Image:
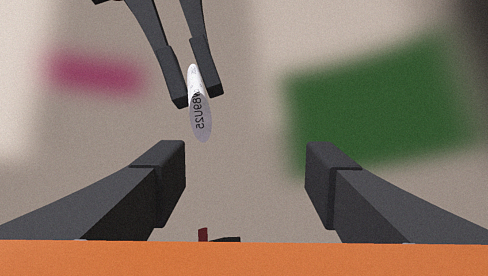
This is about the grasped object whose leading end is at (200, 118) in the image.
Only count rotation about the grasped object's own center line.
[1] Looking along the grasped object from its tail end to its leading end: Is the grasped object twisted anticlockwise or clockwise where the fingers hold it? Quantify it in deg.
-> Anticlockwise, 13°
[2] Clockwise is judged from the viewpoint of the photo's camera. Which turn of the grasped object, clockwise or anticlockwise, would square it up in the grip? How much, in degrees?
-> Anticlockwise, 13°
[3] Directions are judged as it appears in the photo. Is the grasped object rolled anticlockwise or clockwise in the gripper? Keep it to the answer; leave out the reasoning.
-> Clockwise
